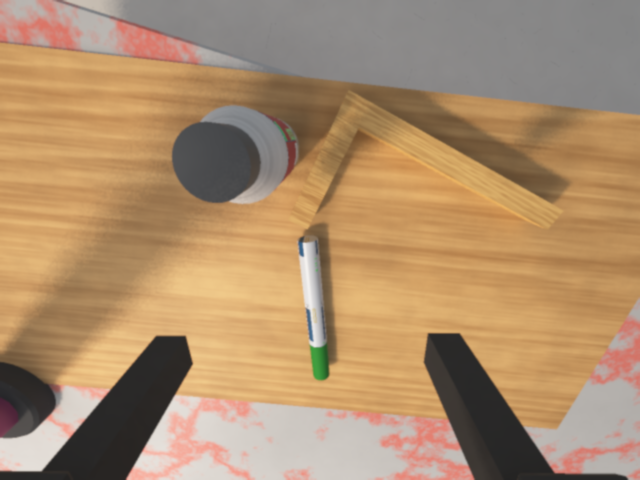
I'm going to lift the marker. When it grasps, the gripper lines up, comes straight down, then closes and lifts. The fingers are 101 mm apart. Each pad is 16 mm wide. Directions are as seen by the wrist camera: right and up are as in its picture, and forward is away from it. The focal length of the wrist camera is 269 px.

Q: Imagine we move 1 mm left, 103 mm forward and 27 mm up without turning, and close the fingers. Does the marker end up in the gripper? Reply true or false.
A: true

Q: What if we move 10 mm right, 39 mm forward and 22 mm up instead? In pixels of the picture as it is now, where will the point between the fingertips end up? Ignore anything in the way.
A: [326, 282]

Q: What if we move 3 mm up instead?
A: [306, 339]

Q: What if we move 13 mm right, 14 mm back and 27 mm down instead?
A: [337, 433]

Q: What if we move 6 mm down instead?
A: [306, 360]
